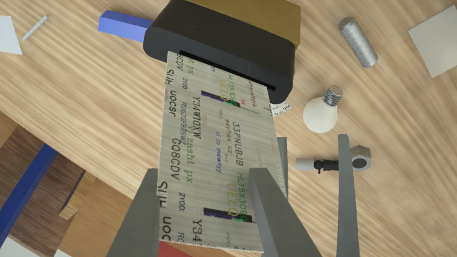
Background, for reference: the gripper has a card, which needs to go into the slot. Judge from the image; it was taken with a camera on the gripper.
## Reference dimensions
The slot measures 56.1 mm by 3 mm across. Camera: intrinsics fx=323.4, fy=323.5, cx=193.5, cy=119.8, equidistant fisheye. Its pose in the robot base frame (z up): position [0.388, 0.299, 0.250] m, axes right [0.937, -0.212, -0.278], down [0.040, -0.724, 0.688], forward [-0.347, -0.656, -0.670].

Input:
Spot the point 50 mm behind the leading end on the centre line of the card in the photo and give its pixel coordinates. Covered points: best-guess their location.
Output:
(227, 158)
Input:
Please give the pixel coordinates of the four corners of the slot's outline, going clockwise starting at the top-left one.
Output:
(180, 50), (276, 88), (274, 91), (179, 54)
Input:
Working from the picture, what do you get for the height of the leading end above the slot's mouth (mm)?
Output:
16 mm
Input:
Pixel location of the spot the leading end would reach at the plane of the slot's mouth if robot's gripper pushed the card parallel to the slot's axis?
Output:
(227, 52)
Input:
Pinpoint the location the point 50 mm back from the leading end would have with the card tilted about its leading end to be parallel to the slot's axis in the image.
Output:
(190, 147)
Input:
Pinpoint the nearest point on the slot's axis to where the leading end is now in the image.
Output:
(221, 89)
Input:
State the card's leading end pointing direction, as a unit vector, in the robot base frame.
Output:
[-0.25, 0.15, -0.96]
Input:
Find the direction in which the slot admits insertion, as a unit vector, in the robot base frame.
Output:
[0.00, 0.00, -1.00]
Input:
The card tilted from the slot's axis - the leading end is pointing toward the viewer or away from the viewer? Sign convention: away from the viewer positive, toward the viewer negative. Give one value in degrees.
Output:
-2
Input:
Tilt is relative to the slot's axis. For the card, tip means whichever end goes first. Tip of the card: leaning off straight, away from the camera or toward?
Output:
Toward
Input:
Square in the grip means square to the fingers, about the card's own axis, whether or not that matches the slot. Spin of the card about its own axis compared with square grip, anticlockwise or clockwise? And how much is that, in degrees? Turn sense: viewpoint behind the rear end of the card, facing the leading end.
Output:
clockwise, 25°
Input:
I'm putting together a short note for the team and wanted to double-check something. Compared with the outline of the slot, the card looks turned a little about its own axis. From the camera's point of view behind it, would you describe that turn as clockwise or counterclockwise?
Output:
Clockwise
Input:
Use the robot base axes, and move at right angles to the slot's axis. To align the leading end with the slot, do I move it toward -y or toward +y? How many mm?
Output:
-y, 12 mm
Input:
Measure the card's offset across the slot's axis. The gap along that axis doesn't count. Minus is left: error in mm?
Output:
-4 mm
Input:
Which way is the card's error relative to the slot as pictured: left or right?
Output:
Left
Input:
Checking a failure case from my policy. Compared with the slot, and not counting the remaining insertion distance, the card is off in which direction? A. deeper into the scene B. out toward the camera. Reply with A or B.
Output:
B
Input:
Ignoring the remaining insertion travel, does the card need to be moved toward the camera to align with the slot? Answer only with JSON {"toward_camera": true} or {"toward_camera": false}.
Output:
{"toward_camera": false}
